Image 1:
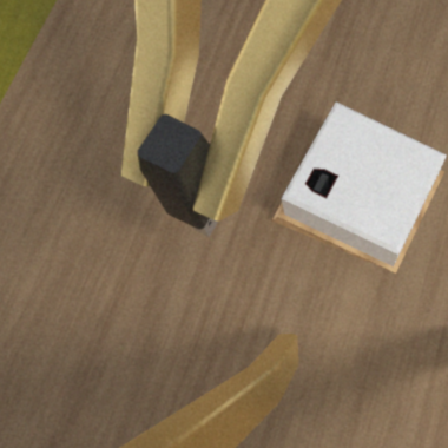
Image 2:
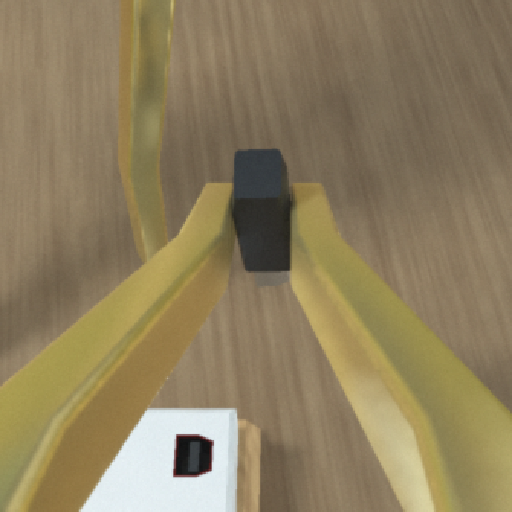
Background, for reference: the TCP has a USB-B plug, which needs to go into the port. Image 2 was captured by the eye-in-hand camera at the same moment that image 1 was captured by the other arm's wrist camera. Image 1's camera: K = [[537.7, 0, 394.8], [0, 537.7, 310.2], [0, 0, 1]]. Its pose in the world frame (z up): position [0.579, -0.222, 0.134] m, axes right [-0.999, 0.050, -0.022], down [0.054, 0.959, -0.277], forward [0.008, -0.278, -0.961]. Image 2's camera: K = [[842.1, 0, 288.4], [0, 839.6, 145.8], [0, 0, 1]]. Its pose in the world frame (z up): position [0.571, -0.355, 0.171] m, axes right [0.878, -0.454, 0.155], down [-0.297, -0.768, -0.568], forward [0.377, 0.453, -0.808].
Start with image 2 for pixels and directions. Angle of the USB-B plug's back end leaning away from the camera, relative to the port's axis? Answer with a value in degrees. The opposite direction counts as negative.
0

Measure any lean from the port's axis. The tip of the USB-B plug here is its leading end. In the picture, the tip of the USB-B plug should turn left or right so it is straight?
left

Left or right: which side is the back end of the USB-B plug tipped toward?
Left

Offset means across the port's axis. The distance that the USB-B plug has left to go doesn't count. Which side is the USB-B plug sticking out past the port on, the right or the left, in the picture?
right

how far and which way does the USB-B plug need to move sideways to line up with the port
23.7 mm left

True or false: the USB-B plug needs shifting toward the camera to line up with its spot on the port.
True

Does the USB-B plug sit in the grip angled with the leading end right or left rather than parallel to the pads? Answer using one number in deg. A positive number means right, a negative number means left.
3
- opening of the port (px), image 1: [320, 181]
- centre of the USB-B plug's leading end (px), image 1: [204, 219]
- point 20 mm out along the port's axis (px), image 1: [319, 151]
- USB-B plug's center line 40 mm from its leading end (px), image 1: [171, 146]
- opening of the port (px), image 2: [193, 455]
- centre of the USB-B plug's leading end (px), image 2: [273, 270]
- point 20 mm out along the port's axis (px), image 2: [184, 429]
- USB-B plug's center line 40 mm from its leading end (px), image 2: [257, 177]
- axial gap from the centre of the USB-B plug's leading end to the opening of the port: 22.9 mm
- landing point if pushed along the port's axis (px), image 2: [274, 312]
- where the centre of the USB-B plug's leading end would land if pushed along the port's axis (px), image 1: [220, 246]

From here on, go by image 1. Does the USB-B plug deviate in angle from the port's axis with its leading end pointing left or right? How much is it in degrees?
left, 3°

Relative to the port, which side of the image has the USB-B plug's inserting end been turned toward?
Left
